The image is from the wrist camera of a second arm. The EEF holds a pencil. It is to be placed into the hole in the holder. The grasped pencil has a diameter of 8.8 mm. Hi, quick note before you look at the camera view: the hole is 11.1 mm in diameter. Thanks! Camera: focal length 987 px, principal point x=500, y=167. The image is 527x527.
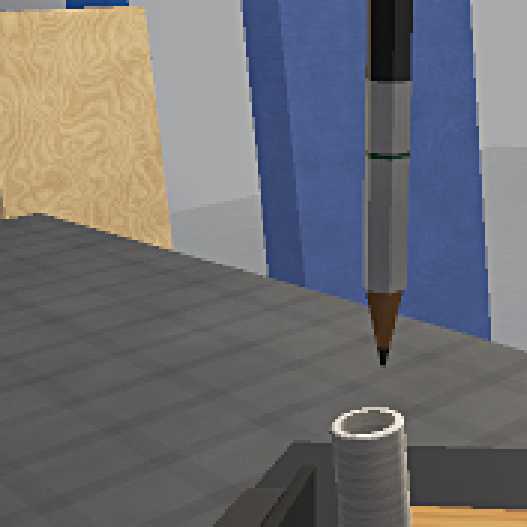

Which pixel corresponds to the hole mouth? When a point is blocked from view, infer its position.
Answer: x=367, y=422

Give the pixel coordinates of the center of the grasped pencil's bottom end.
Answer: x=383, y=365

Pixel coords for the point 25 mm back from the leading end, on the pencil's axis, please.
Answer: x=385, y=244

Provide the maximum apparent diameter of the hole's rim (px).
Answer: 57

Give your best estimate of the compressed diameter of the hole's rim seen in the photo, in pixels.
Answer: 23

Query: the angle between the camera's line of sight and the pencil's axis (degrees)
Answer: 66.0

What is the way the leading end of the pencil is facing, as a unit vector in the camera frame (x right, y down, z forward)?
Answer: [-0.04, 0.98, 0.22]

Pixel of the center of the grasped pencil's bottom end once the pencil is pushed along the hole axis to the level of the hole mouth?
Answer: x=387, y=416

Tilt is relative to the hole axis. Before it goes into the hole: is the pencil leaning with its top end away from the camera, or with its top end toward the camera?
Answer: toward

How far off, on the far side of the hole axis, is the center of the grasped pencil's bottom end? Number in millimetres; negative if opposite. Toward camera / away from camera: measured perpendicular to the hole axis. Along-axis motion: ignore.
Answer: 1.5

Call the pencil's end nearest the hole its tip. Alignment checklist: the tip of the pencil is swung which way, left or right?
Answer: left
